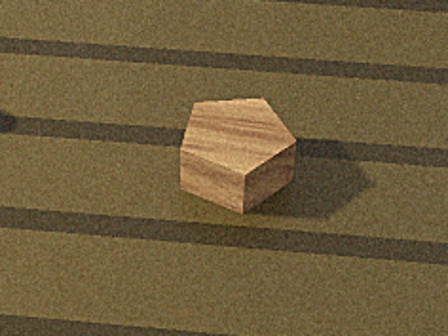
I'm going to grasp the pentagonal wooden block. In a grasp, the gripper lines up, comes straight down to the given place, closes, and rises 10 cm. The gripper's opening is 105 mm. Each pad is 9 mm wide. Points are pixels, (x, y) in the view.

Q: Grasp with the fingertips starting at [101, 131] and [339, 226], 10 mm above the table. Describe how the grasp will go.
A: It's held firmly, and lifts cleanly.
